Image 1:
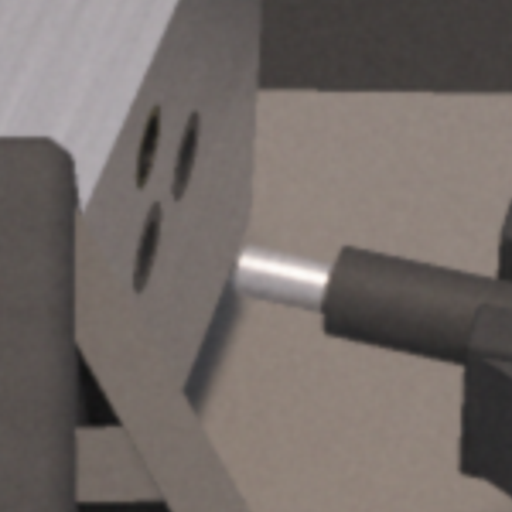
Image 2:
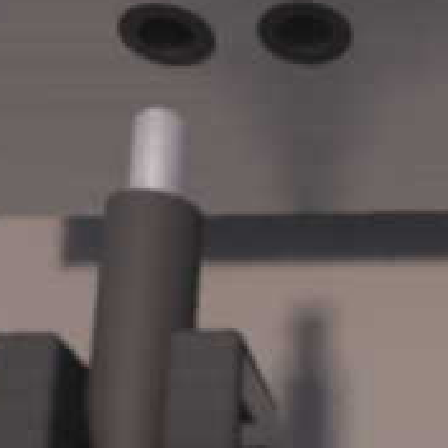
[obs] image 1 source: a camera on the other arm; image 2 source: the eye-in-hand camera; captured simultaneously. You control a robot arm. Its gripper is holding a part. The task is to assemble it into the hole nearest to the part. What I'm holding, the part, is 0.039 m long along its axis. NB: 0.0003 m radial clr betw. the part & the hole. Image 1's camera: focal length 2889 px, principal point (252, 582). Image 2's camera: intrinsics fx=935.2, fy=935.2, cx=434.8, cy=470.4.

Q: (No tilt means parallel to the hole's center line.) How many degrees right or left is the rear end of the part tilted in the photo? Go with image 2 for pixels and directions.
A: 2° left.
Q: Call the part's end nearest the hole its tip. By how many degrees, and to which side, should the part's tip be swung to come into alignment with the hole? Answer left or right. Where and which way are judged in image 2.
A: 2 degrees, left
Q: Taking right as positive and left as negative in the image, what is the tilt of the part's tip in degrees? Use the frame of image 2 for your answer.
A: 2°
